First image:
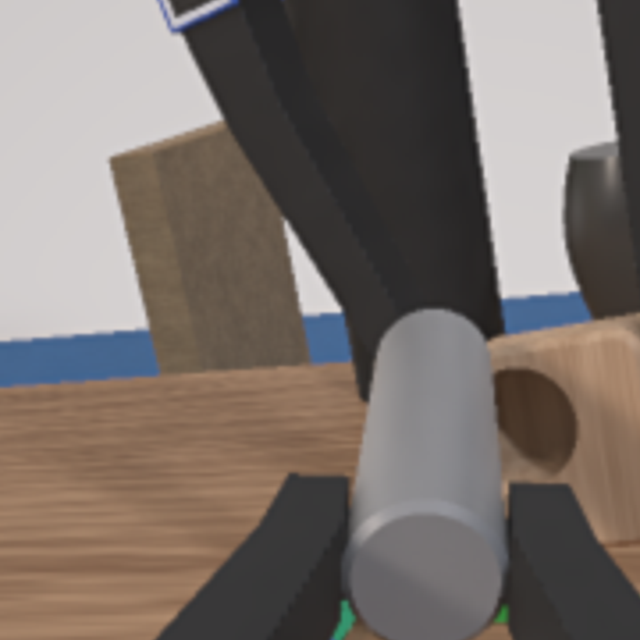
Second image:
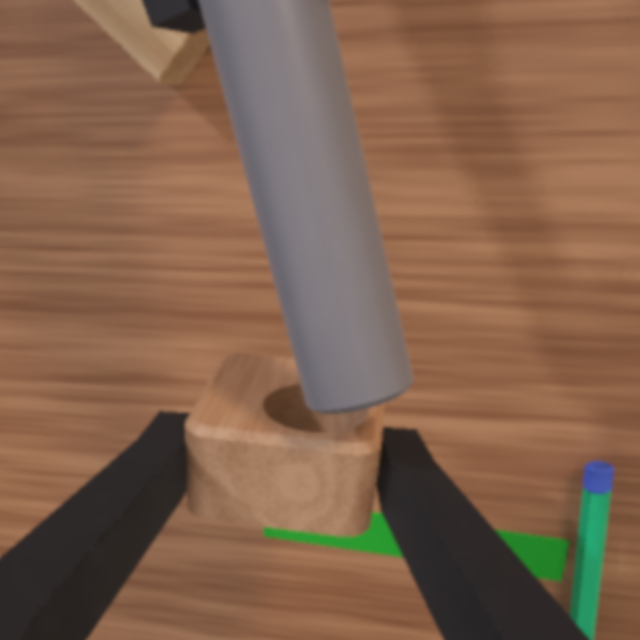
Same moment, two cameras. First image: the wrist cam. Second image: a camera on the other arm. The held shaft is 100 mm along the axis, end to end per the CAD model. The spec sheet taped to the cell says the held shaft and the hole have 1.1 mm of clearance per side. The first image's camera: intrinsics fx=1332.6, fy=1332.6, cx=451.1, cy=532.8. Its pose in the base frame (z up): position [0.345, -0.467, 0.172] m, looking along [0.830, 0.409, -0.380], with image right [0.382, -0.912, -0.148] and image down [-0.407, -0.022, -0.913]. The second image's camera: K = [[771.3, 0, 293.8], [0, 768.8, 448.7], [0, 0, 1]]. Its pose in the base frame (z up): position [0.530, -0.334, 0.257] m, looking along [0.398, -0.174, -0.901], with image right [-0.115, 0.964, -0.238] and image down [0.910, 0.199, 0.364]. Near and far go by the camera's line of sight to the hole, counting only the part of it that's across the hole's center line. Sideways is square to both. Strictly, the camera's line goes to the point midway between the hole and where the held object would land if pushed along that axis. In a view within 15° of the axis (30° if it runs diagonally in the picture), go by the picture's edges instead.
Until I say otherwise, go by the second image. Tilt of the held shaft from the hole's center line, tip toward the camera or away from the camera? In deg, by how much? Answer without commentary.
toward, 13°
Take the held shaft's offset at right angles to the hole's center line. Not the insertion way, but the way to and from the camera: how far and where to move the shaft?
18.0 mm farther from the camera
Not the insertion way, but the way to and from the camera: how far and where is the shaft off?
18.0 mm too close to the camera
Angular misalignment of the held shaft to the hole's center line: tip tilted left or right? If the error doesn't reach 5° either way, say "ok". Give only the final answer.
right
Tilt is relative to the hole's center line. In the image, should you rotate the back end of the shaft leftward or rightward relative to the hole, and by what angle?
Rightward, 19°
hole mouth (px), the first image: (519, 427)
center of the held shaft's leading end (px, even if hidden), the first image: (433, 363)
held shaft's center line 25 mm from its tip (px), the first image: (432, 403)
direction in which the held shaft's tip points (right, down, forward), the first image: [0.00, -0.41, 0.91]
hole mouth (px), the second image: (315, 406)
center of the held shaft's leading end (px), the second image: (361, 397)
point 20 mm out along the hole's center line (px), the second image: (321, 329)
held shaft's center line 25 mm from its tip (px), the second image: (332, 282)
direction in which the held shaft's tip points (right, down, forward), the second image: [0.25, 0.93, 0.27]
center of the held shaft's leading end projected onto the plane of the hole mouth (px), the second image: (355, 448)
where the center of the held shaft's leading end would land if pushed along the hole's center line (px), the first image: (456, 353)
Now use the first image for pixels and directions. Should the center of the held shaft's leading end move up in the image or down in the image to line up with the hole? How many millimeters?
down, 20.0 mm
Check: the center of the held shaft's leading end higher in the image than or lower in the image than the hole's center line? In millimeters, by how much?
higher, 20.0 mm
